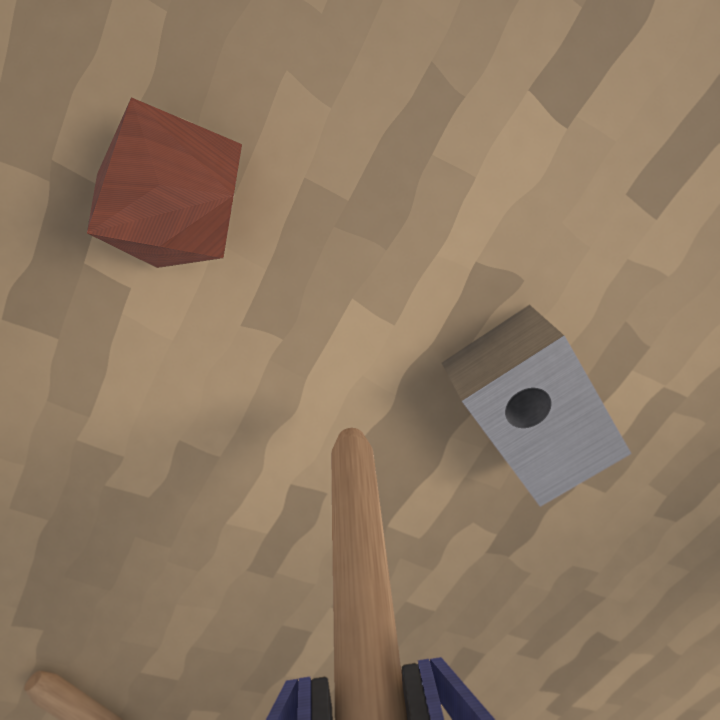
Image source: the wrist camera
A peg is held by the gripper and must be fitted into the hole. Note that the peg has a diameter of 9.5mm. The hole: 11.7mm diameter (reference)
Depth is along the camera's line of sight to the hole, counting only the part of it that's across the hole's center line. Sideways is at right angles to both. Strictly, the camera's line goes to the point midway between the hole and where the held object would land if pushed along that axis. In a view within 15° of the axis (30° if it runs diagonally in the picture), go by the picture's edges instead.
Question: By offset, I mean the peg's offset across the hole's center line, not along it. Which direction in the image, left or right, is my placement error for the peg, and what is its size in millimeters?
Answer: Left, 41.5 mm
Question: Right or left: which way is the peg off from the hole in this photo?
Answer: It's off to the left.
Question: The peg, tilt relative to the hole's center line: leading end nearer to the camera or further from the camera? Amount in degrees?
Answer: nearer, 1°
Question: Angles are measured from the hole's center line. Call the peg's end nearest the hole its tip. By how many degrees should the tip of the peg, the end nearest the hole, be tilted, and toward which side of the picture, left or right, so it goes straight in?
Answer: 3° to the left
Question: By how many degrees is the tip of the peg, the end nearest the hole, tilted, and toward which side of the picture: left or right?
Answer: 3° to the right
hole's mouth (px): x=528, y=408
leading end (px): x=351, y=438
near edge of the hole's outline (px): x=522, y=389
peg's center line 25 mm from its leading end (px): x=356, y=519
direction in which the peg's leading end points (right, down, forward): [-0.07, -0.48, 0.88]
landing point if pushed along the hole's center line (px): x=350, y=431
